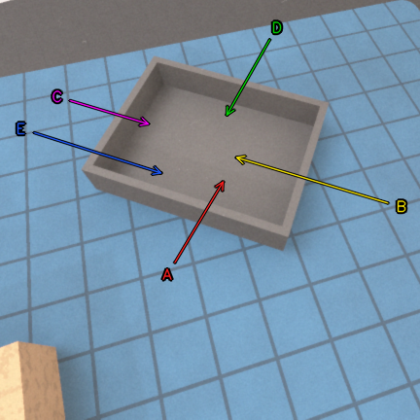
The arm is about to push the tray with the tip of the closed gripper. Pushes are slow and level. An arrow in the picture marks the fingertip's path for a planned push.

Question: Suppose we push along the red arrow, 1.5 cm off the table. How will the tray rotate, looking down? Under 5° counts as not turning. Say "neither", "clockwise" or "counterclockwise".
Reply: counterclockwise
